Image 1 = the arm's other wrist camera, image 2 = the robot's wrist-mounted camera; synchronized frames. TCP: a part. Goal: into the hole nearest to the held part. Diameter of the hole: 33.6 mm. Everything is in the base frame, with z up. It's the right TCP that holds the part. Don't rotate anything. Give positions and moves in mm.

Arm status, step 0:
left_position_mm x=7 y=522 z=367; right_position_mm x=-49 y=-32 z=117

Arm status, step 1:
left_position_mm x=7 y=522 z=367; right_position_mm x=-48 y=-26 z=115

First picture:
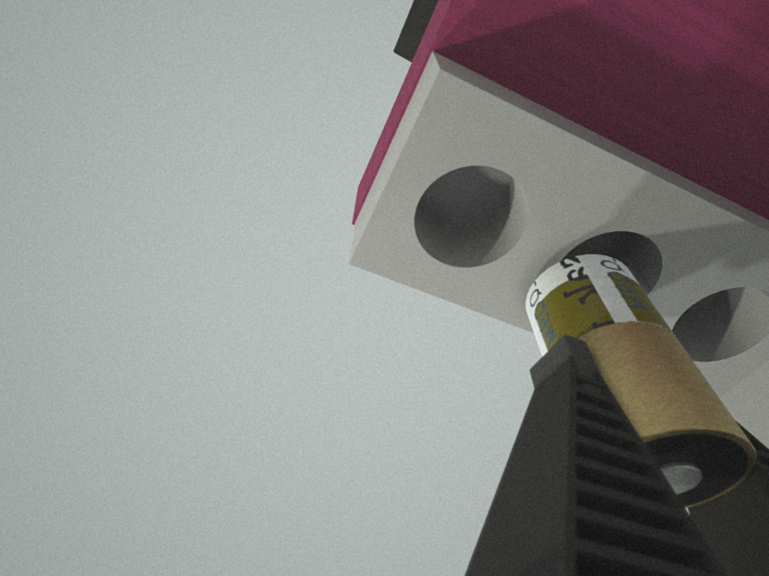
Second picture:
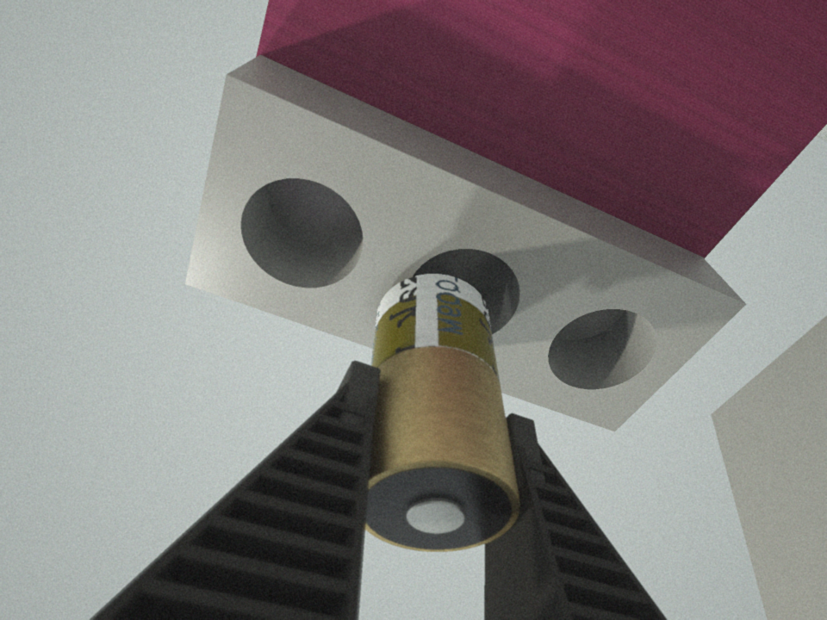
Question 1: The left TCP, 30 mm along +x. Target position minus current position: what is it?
x=30 y=0 z=0
